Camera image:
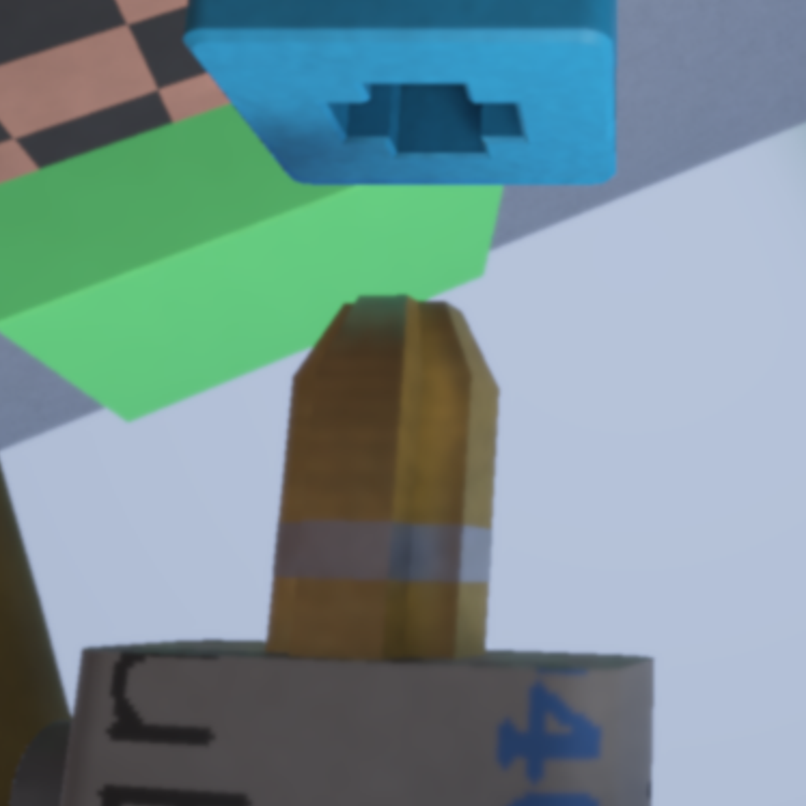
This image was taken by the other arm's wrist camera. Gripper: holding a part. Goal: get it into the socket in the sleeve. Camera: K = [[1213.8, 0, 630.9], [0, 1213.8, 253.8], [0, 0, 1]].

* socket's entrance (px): (427, 123)
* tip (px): (403, 307)
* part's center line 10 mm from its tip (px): (386, 541)
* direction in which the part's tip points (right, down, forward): [0.03, -0.97, 0.26]
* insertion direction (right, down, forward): [0.00, -0.96, 0.29]
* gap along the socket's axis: 9.6 mm
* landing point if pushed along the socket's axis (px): (415, 104)
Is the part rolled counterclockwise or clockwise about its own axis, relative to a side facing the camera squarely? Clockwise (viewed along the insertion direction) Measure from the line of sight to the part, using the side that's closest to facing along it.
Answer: counterclockwise
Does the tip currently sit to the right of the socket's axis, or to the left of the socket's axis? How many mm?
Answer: 0.6 mm left
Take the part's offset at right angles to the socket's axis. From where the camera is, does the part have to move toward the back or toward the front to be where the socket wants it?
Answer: back
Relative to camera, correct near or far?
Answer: Far
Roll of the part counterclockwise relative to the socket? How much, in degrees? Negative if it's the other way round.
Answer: 12
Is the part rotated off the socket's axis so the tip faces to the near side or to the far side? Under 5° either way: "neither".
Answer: neither
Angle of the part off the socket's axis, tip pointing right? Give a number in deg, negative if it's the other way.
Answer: 1
